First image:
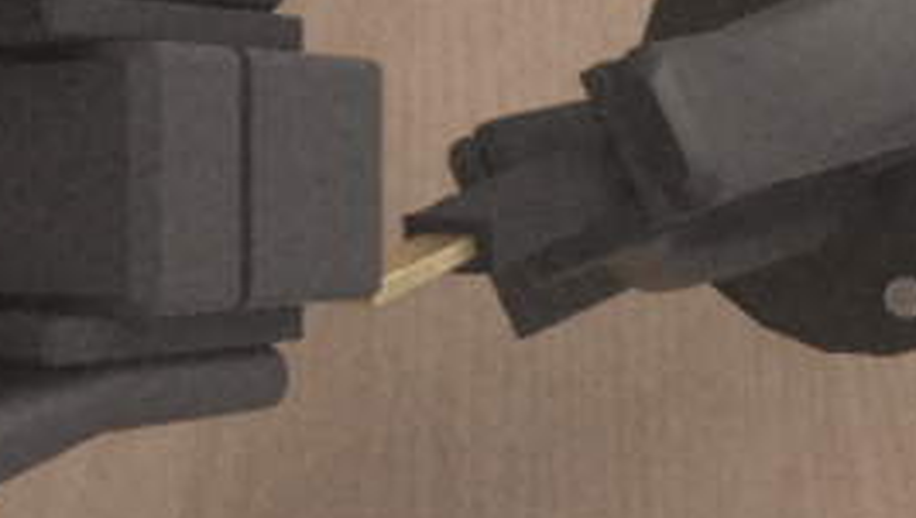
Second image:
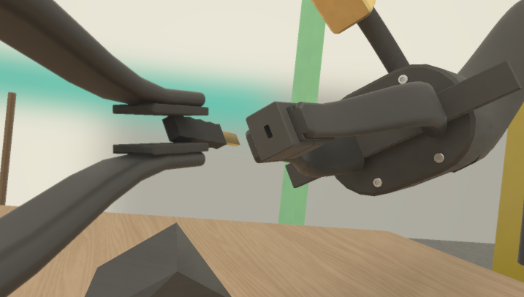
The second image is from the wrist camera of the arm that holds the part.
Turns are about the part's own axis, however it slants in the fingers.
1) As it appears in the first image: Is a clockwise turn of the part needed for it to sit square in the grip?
No
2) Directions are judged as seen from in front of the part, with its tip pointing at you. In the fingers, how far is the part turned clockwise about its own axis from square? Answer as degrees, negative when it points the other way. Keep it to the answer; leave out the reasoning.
25
